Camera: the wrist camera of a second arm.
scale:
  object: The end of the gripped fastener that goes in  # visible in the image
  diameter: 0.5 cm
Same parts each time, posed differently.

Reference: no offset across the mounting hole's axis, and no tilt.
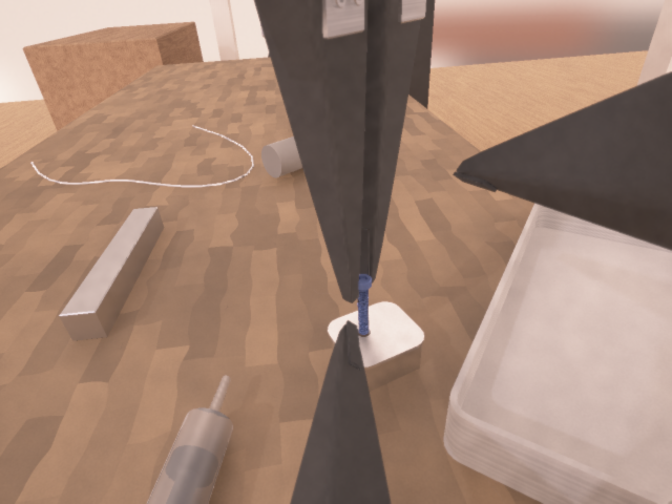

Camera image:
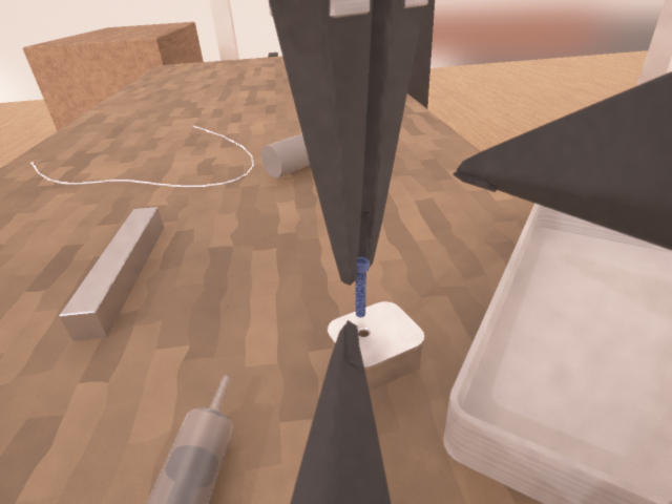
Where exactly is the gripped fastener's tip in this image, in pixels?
[360, 314]
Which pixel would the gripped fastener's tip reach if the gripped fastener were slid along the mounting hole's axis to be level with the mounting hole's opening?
[360, 321]

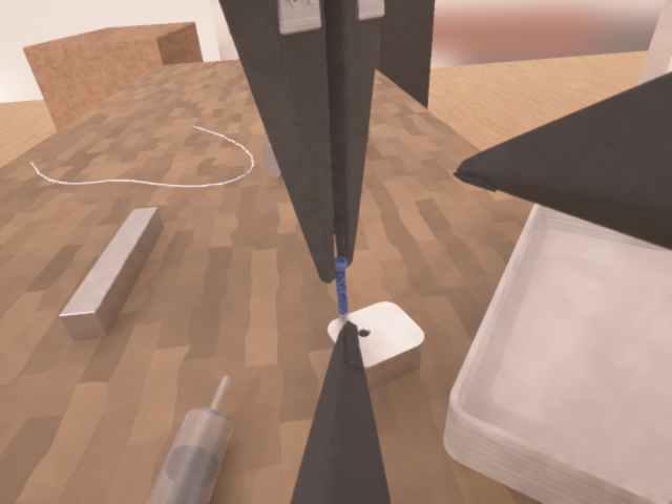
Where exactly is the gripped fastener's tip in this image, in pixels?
[343, 312]
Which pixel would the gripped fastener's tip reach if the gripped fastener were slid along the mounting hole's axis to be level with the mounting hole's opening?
[343, 313]

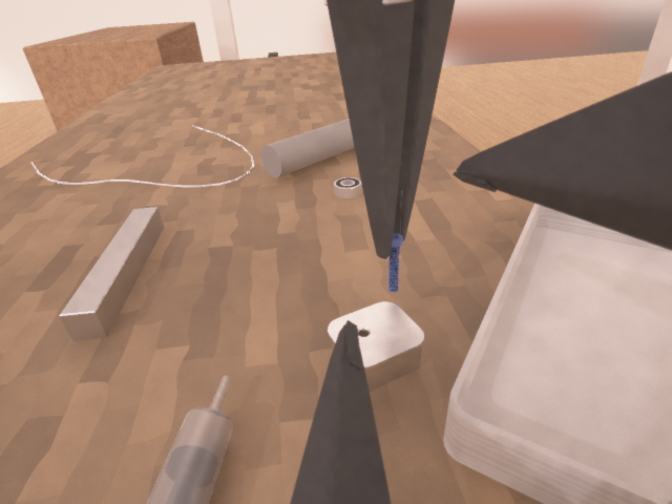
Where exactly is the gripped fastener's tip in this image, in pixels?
[393, 289]
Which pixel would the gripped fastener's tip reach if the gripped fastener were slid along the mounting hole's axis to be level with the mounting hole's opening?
[393, 299]

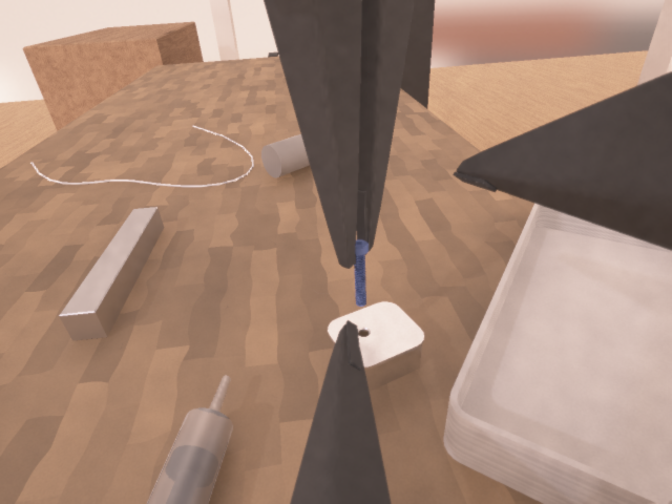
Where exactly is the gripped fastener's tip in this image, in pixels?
[361, 303]
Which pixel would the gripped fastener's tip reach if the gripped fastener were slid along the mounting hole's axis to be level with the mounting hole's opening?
[361, 328]

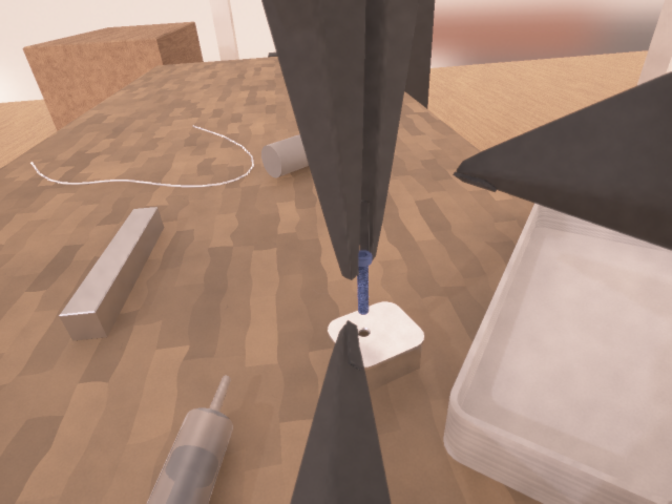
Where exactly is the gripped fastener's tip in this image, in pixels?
[363, 311]
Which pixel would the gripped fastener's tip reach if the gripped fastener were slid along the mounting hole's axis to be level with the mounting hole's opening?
[363, 332]

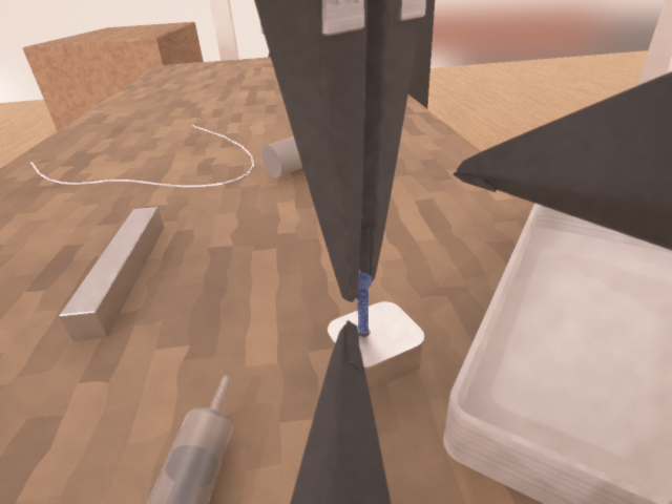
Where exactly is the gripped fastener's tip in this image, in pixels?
[363, 330]
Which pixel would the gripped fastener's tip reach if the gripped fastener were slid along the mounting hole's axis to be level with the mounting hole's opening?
[363, 332]
